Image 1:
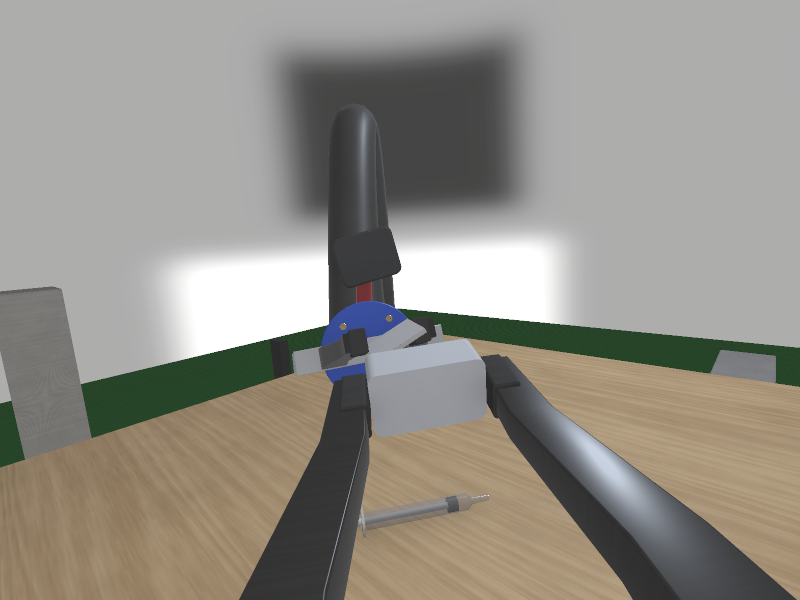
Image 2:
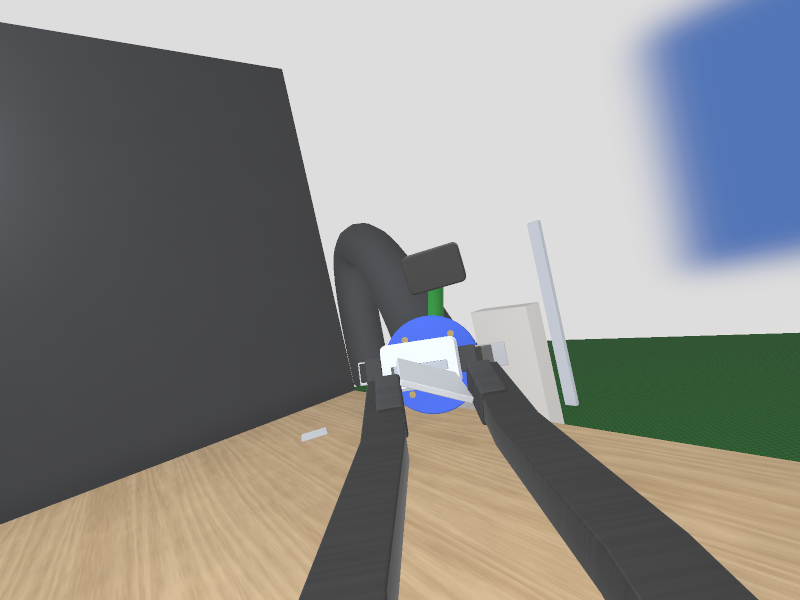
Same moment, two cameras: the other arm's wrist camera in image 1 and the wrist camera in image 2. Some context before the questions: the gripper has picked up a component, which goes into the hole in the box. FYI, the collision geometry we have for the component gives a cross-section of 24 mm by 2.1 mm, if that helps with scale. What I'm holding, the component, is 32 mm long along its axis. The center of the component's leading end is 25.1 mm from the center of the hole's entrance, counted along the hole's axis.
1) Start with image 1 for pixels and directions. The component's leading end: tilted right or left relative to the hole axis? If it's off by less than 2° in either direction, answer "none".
right

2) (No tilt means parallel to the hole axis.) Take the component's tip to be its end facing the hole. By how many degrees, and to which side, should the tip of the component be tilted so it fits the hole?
8° to the left

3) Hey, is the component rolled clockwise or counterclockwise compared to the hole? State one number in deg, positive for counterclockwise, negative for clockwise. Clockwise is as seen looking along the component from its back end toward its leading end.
-23

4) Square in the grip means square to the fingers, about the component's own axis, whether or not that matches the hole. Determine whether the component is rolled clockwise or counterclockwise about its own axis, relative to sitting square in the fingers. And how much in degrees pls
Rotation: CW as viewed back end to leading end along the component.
clockwise, 23°

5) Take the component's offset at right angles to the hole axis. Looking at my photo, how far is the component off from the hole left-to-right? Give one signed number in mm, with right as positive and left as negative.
-3.5 mm

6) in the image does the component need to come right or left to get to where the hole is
right

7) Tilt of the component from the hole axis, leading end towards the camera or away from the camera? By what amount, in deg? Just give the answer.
towards, 13°

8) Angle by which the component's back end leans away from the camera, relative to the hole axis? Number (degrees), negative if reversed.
13

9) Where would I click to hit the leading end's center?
(401, 346)

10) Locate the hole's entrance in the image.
(422, 376)

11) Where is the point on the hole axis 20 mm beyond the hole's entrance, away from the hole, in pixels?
(412, 350)

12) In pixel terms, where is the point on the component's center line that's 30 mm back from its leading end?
(388, 334)

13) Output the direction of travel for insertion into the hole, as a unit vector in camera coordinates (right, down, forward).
[0.15, 0.33, -0.93]

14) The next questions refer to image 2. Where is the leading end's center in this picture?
(425, 367)

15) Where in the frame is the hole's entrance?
(419, 368)

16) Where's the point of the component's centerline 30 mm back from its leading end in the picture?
(436, 389)

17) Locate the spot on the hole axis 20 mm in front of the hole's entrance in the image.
(417, 368)

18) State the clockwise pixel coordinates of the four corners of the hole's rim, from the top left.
(390, 367), (447, 359), (448, 368), (392, 377)

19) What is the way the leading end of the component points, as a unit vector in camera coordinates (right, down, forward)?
[-0.06, -0.07, 1.00]

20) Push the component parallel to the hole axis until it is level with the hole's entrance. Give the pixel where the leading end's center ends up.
(427, 367)

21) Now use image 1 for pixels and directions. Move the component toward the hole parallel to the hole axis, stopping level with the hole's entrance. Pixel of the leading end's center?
(412, 378)

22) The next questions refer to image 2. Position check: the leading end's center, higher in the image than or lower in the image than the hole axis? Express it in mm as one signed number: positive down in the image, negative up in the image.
-0.5

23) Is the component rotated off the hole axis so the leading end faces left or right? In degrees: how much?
left, 7°
